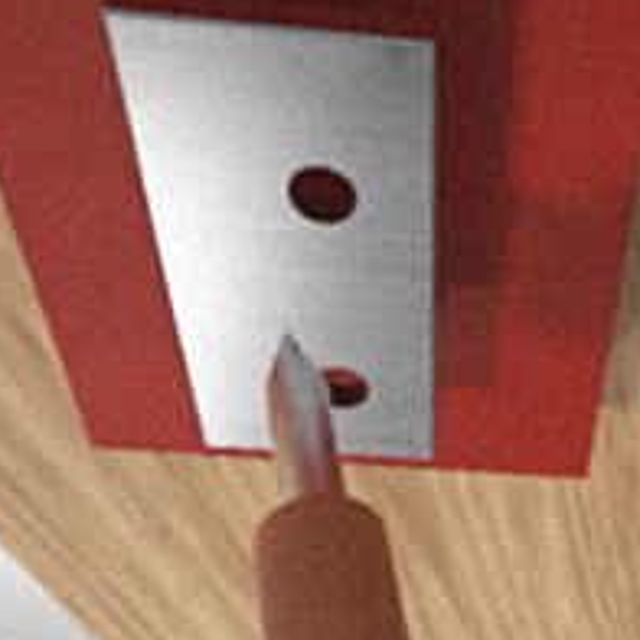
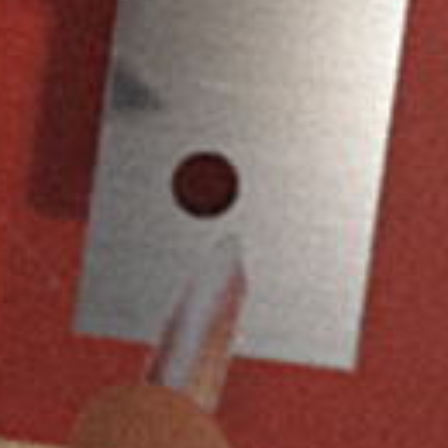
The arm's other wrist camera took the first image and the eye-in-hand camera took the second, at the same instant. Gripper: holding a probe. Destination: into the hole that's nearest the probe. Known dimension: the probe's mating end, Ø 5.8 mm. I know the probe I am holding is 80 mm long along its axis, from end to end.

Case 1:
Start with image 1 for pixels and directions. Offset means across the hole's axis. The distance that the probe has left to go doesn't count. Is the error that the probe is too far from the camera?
Yes
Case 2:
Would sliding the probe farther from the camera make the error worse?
Yes
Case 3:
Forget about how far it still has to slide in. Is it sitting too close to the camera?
No
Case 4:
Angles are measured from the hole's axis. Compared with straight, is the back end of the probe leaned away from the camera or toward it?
Toward the camera
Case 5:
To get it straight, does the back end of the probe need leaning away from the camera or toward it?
Away from the camera
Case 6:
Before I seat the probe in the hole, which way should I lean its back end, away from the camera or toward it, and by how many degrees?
Away from the camera, by 10 degrees.
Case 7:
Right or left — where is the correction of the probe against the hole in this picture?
Right
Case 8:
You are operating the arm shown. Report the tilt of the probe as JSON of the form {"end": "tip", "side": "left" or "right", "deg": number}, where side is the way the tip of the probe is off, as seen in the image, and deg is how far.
{"end": "tip", "side": "left", "deg": 11}
